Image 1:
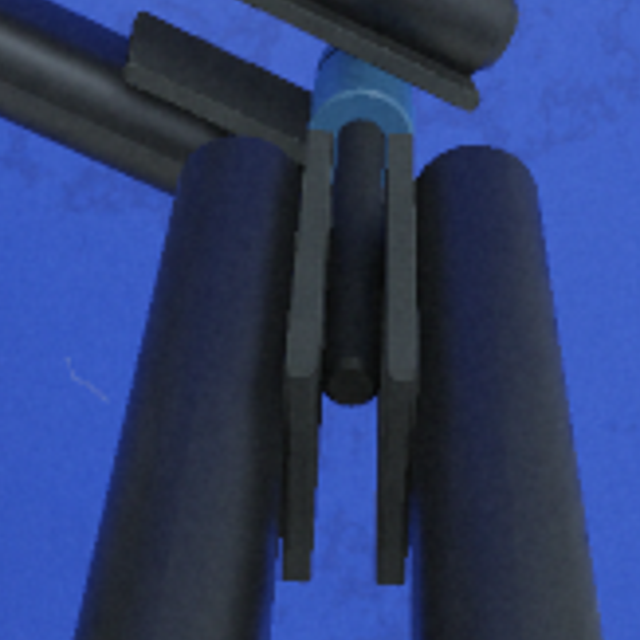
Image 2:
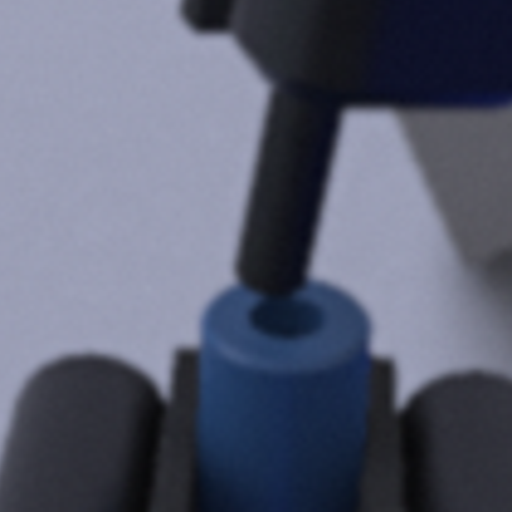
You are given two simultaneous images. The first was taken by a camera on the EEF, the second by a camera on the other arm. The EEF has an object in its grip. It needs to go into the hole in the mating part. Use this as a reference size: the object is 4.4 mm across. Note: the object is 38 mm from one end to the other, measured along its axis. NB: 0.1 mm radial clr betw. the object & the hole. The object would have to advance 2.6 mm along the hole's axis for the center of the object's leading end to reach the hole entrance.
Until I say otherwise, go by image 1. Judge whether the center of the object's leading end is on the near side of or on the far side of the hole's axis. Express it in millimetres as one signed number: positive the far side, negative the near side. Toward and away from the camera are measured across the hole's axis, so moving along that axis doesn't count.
-1.3
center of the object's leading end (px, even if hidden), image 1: [360, 137]
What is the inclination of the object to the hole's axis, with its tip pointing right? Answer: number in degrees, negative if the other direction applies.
0
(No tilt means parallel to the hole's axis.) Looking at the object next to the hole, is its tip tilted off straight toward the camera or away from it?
Its tip is tilted off toward the camera.
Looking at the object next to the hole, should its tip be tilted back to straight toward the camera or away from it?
Its tip should be tilted back away from the camera.
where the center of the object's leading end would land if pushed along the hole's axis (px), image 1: [360, 128]
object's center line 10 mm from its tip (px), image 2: [301, 127]
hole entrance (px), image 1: [361, 142]
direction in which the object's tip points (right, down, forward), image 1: [0.01, -0.42, 0.91]
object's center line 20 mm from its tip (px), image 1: [355, 252]
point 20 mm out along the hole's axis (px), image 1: [358, 219]
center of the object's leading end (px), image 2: [268, 284]
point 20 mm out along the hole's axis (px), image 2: [300, 2]
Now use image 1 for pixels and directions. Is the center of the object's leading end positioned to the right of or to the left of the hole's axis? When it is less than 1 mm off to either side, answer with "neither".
neither
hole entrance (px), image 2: [286, 317]
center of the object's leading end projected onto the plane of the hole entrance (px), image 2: [266, 322]
